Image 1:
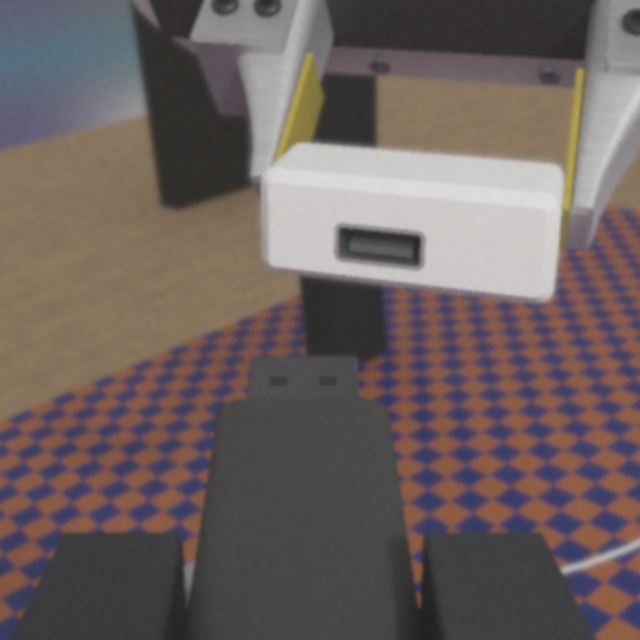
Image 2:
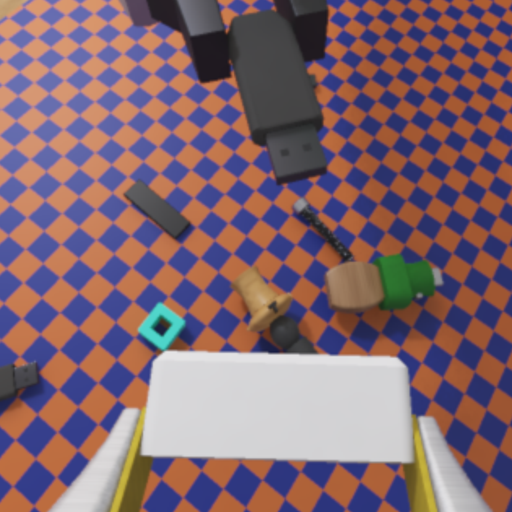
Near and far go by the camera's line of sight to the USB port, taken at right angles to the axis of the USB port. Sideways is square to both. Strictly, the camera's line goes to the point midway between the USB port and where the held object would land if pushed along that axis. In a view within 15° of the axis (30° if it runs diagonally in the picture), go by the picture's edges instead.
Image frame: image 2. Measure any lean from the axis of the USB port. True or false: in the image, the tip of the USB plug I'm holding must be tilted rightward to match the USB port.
False
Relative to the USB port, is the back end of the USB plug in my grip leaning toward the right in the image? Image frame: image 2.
No
